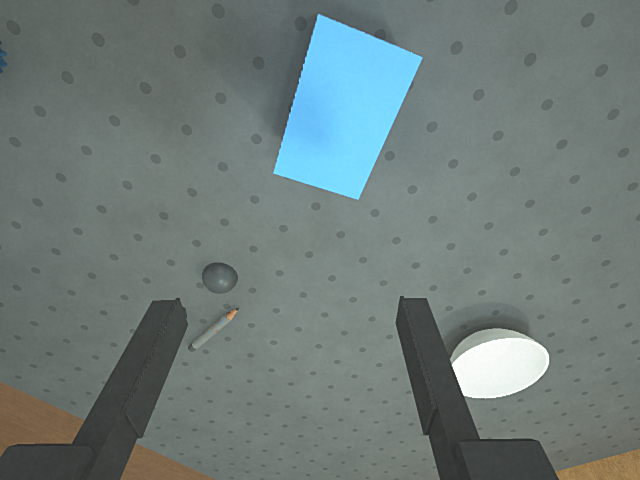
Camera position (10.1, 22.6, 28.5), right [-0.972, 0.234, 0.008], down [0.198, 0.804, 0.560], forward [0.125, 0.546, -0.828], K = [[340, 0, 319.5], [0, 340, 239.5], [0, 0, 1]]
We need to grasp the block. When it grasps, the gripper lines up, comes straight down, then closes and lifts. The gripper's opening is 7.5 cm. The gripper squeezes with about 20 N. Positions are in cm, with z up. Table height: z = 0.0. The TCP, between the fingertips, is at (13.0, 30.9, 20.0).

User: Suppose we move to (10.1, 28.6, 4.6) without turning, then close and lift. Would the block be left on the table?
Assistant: No

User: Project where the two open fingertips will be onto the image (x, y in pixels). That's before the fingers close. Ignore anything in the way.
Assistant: (281, 113) and (392, 112)

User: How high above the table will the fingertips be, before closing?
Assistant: 4.6 cm
